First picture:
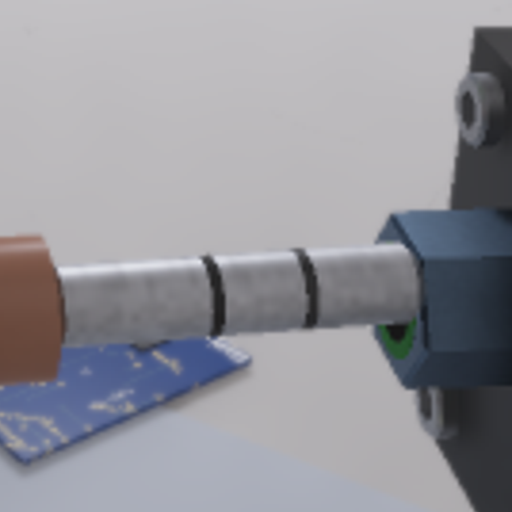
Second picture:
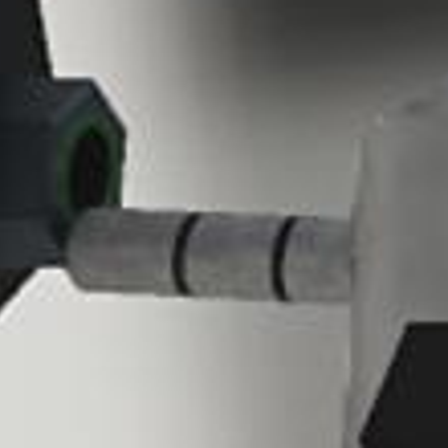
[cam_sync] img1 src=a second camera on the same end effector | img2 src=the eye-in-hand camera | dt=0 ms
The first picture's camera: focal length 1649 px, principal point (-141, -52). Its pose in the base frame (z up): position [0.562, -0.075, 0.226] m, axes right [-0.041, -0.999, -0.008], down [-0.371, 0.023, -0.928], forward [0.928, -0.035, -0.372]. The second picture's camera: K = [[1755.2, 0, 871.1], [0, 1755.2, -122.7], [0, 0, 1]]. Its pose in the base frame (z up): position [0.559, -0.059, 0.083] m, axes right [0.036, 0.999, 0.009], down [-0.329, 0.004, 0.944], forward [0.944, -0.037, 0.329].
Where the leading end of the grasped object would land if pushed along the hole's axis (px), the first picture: (416, 281)

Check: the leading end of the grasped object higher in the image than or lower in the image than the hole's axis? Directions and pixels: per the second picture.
Lower

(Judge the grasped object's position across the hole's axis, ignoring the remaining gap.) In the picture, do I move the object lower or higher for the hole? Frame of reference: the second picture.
Move it higher in the picture.

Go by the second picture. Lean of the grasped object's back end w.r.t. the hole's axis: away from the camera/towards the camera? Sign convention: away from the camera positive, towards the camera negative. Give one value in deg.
-3

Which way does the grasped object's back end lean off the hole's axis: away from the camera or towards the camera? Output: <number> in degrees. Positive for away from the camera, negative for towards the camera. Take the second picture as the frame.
-3
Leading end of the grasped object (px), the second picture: (78, 249)
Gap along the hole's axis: 0.3 mm
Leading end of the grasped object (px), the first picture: (413, 281)
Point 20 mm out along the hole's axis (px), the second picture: (347, 174)

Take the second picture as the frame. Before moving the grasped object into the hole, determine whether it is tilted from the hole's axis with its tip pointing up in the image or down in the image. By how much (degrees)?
Up, 2°

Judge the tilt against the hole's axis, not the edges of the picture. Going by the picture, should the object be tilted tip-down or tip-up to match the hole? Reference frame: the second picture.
tip-down
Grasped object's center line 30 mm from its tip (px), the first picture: (45, 307)
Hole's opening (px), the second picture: (89, 171)
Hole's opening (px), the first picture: (394, 299)
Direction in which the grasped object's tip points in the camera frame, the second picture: [-0.99, -0.02, 0.10]
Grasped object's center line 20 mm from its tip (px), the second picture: (334, 261)
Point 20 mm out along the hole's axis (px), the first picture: (155, 307)

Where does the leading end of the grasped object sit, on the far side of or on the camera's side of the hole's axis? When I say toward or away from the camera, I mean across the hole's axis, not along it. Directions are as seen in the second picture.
Camera's side

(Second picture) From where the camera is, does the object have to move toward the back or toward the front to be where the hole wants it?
back
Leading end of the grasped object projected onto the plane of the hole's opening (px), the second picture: (74, 248)
